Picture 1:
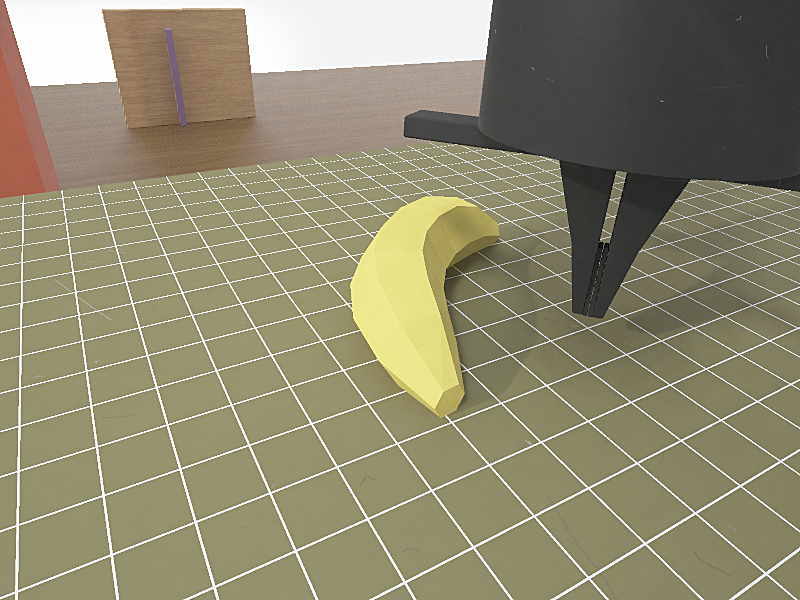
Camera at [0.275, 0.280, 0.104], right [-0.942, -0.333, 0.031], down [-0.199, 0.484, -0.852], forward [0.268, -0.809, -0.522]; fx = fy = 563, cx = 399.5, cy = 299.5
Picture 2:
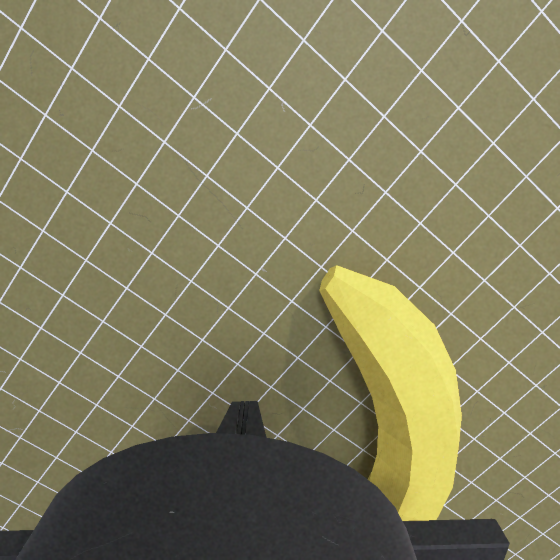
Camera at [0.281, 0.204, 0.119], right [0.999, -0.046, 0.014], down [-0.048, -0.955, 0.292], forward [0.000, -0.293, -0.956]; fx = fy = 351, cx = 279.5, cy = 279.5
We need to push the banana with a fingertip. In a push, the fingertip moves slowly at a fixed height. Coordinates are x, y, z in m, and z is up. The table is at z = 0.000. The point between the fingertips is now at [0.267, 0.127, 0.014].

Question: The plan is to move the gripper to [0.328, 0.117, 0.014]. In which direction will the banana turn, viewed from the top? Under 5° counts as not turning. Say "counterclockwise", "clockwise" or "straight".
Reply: clockwise

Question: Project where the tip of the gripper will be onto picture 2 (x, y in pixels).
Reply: [417, 420]

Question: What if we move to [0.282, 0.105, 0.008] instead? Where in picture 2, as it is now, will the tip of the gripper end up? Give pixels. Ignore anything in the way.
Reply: [289, 442]
